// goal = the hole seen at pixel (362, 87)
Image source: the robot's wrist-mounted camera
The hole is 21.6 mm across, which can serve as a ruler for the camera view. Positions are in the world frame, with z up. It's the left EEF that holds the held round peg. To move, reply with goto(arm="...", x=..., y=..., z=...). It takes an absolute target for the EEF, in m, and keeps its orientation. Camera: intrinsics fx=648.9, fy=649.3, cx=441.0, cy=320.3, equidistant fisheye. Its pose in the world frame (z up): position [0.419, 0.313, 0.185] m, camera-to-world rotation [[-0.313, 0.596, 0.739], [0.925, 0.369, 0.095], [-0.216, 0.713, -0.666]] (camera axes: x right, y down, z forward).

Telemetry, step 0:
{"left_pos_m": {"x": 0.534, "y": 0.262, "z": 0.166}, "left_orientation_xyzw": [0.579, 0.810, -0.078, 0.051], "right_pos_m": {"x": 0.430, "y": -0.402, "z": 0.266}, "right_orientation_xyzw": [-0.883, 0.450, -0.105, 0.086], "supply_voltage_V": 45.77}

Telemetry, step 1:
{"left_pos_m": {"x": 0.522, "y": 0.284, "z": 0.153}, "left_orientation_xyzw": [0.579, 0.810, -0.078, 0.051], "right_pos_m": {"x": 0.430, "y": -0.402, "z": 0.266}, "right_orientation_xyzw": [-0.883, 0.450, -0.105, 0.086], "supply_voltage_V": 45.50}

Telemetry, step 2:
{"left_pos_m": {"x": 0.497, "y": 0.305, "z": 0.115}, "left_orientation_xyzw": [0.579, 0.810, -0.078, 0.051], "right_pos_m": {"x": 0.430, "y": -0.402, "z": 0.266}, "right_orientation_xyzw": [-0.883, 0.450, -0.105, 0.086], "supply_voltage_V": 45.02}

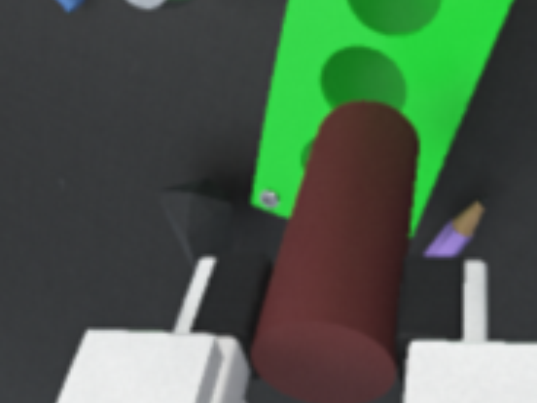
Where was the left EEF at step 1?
{"x": 0.522, "y": 0.284, "z": 0.153}
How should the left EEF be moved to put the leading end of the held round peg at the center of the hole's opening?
goto(arm="left", x=0.500, y=0.296, z=0.091)
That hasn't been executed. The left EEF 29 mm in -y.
goto(arm="left", x=0.497, y=0.276, z=0.115)
